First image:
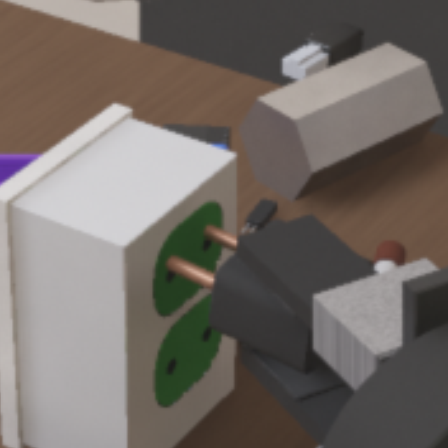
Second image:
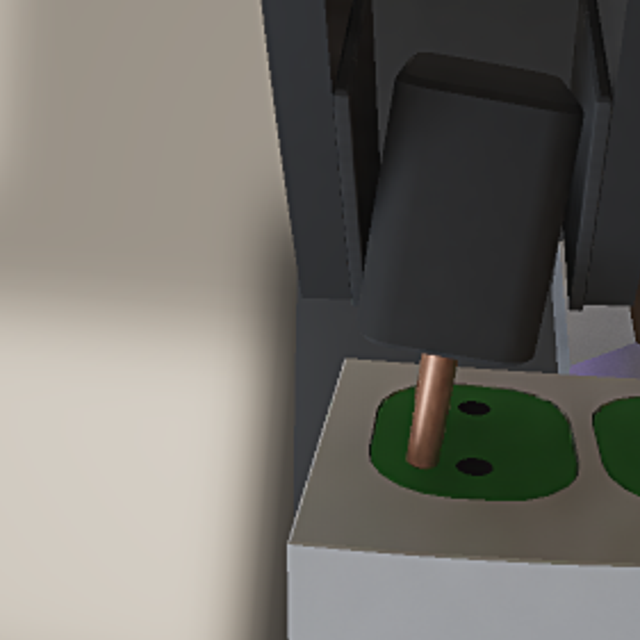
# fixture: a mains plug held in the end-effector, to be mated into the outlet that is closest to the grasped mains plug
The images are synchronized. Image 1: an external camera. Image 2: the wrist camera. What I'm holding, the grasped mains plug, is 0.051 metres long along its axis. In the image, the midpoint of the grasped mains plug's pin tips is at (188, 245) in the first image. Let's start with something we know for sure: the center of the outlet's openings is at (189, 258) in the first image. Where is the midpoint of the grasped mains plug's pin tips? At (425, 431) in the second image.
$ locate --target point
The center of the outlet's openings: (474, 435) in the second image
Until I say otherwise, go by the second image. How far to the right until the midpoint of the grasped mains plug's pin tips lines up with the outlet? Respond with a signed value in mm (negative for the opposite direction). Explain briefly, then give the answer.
Tip at (425, 431), outlet at (474, 435)
Gap along the axis ≈ 1.9 mm
Pushed straight in, it lands at (424, 443)
Its miss has a component of 49.3 px to the left
Scale that way ≈ 6.95 px/mm
Offset = 49.3 / 6.95 = 7.1 mm
Answer: +7.1
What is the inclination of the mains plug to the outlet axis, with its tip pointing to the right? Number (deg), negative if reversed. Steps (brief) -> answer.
Tip at (425, 431)
50 mm back along its center line: (489, 81)
If it were straight, that would be at (451, 75)
The difference has a component of 38.8 px to the right
At about 7.84 px/mm, that's 38.8 / 7.84 = 4.9 mm
Its rear end leans asin(4.9 / 50) = 6° that way, so its tip points to the left
Answer: -6
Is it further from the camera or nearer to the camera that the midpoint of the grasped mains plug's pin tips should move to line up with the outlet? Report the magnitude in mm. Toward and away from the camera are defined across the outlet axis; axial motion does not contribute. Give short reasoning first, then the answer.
The second image: tip at (425, 431), outlet at (474, 435)
The first image: tip at (188, 245), outlet at (189, 258)
Let g be the gap along the axis, d the offset away from the second image's camera, and s the offset to the right in the second image
s ≈ -7.1 mm
In the second image it looks 0.0 mm out along the axis: 0.89 g + 0.45 d + 0.01 s = 0.0
In the first image it looks -3.2 mm across the axis (down is positive): -0.62 d + 0.78 s = -3.2
Solving: g = 2.0 mm, d = -3.8 mm
Answer: Further, 3.8 mm
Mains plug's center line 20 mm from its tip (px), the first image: (247, 273)
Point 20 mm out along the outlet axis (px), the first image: (248, 280)
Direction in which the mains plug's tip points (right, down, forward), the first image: [-0.83, -0.35, 0.44]
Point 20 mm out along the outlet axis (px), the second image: (485, 307)
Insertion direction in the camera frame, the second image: [-0.08, 0.97, 0.25]
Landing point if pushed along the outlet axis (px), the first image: (182, 243)
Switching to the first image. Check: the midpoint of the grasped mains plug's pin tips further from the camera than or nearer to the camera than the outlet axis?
Nearer
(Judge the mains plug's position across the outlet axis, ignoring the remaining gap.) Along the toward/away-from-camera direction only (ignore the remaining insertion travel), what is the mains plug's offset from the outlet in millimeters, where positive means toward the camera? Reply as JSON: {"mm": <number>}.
{"mm": 7.3}
